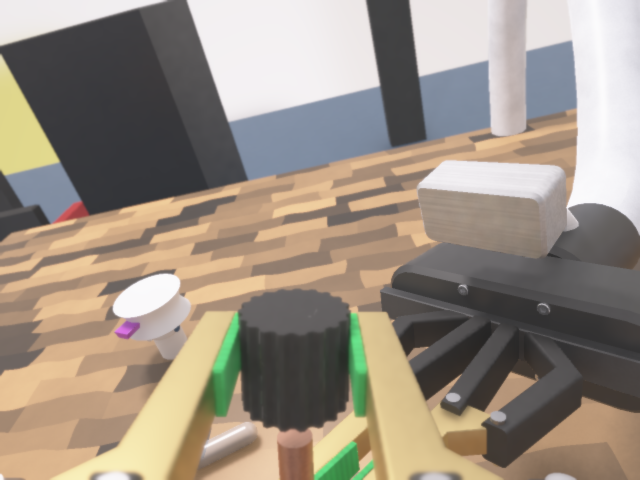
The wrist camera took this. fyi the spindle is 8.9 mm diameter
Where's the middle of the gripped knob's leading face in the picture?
[295, 397]
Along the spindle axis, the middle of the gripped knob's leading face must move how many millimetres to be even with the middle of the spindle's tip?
12.6 mm
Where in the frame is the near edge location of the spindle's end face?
[295, 448]
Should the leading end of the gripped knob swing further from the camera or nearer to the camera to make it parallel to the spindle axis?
Nearer
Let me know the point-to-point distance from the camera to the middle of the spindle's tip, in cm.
12.6 cm
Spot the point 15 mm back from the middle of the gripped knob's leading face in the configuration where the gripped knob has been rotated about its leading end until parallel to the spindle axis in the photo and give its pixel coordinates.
[292, 338]
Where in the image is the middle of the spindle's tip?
[294, 436]
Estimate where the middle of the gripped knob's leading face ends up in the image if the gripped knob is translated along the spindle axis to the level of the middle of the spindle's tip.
[298, 443]
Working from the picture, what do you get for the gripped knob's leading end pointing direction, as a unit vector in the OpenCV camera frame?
[0.00, 0.96, 0.27]
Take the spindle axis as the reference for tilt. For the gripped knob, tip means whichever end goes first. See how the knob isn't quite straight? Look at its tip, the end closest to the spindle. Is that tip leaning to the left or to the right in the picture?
Left
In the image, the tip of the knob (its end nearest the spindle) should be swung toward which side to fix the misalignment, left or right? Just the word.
right
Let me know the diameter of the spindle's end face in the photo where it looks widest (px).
36
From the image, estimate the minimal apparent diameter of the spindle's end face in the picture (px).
23
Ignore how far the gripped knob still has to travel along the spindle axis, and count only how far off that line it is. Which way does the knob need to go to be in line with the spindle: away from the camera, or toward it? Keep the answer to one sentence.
It needs to go away from the camera.
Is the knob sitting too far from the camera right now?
No
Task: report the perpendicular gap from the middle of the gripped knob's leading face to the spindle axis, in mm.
2.9
